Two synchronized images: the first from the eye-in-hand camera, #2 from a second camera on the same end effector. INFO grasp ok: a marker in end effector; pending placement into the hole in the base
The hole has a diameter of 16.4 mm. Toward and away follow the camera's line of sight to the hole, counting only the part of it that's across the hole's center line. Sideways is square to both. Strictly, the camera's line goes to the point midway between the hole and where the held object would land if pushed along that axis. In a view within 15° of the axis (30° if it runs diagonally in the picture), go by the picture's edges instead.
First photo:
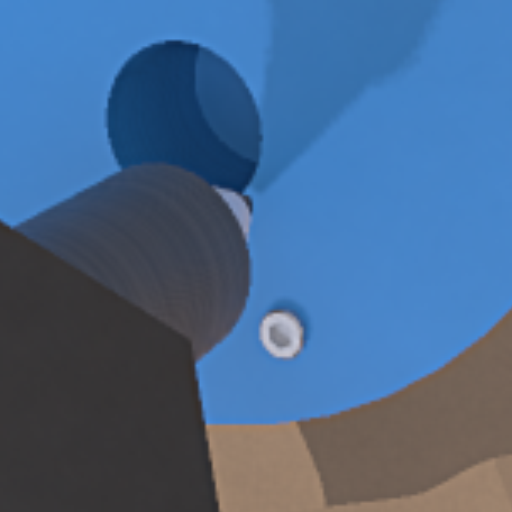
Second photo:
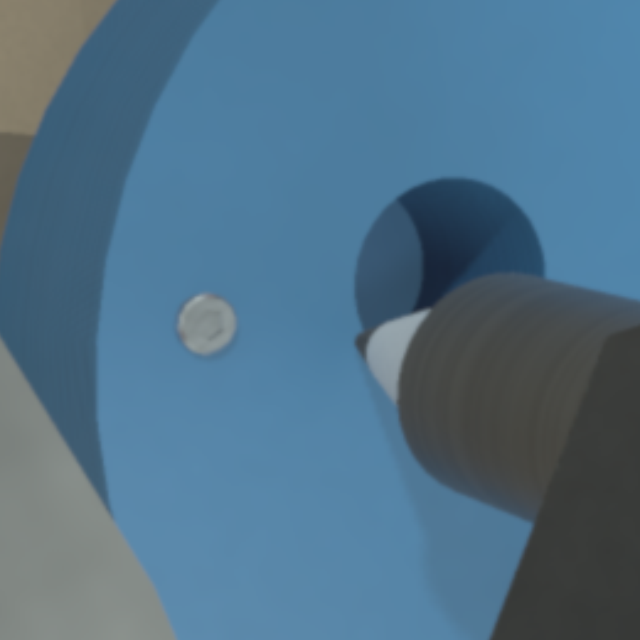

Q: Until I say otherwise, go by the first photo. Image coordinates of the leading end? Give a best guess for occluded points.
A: (245, 203)
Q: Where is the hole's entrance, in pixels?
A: (182, 127)
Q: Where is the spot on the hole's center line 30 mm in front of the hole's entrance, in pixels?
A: (45, 195)
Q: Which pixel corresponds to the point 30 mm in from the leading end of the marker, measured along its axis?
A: (133, 278)
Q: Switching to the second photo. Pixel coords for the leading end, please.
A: (364, 341)
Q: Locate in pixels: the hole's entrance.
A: (452, 281)
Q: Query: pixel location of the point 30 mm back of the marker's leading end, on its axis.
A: (548, 400)
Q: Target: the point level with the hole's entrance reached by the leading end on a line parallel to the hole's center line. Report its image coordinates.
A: (353, 339)
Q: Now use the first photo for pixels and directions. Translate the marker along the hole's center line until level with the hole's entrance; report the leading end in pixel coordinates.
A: (252, 198)
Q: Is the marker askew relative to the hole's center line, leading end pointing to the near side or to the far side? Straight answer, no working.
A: Far side
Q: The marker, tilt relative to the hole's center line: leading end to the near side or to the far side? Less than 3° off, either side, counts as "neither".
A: Far side
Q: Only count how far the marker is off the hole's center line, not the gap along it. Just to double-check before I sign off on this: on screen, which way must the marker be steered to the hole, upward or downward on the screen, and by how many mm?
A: Upward, 9 mm
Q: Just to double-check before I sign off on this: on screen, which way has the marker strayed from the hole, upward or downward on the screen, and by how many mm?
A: Downward, 9 mm
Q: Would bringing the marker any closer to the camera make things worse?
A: Yes
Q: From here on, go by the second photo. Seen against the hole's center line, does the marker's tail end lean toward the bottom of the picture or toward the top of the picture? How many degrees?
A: Down, 4°
